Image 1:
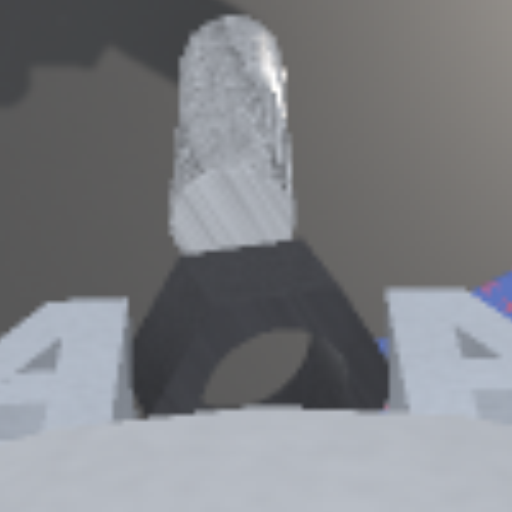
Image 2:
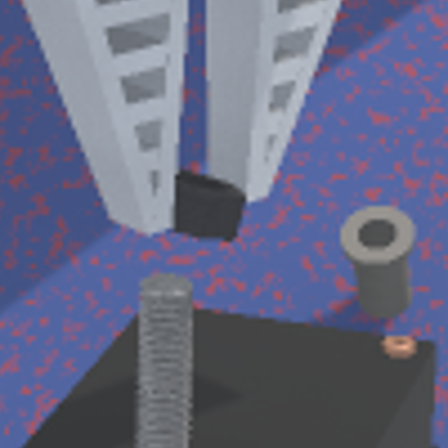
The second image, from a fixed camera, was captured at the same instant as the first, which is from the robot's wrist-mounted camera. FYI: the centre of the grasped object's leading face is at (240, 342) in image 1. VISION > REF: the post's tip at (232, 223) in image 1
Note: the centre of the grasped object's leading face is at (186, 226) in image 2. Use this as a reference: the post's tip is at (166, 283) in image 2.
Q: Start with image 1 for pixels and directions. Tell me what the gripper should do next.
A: Tilt the grasped object's tail end 17° to the left and 2° nearer to the camera, pivoting on its leading end. Shift the grasped object 0.34 cm nearer to the camera. Then guide it straight on.
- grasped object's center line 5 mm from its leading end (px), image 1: (266, 383)
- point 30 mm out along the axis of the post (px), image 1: (233, 470)
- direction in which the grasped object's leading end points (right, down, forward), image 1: [-0.30, -0.36, 0.89]
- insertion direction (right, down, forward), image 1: [-0.01, -0.34, 0.94]
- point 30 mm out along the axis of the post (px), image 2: (172, 87)
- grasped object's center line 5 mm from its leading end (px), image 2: (195, 193)
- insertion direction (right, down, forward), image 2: [-0.05, 0.95, 0.30]
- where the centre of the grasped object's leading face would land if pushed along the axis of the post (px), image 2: (184, 289)
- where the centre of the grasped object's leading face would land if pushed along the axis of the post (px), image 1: (239, 272)

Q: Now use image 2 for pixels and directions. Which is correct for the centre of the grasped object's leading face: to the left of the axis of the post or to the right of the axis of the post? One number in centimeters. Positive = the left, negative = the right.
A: -0.26
